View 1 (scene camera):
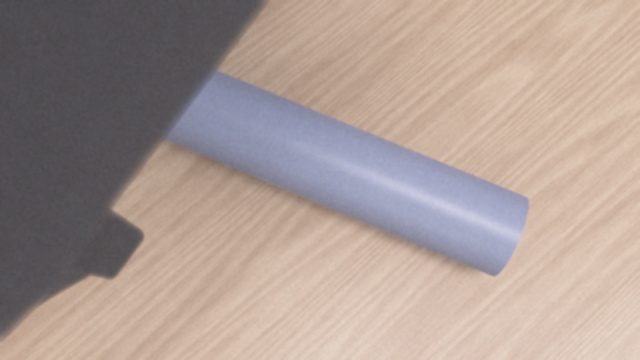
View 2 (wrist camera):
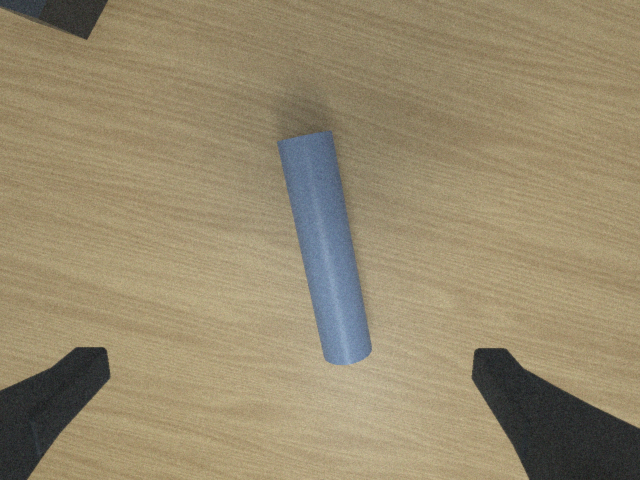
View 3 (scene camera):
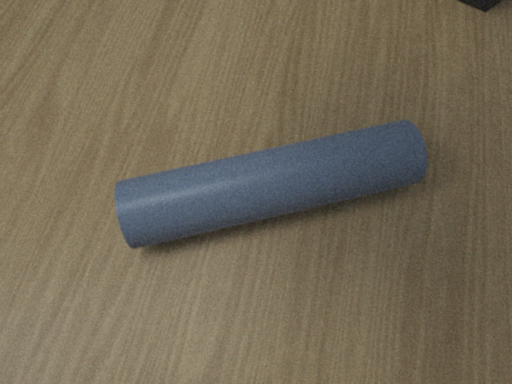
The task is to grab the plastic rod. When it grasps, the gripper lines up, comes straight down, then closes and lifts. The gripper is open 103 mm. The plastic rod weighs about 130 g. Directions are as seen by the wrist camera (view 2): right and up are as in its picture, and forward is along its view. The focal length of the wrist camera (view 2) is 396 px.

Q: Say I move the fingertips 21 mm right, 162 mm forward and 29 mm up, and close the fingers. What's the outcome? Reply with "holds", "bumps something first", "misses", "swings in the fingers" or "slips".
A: holds

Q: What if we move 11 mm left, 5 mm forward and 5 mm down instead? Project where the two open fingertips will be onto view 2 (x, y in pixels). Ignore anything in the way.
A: [83, 376] and [429, 377]

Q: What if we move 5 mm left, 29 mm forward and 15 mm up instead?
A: [137, 296] and [425, 296]

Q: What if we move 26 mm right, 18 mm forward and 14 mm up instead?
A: [218, 303] and [530, 303]
